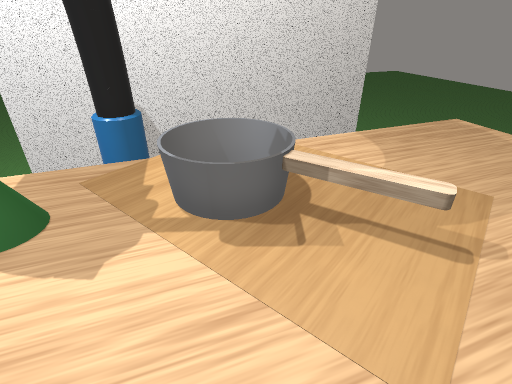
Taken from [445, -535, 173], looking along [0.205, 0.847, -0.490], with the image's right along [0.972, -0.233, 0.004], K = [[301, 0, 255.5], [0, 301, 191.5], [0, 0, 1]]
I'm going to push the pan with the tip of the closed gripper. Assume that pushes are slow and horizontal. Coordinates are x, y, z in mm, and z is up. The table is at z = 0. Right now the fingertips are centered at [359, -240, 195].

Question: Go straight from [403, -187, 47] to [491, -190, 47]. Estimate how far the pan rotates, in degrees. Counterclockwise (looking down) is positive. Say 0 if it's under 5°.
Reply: -22
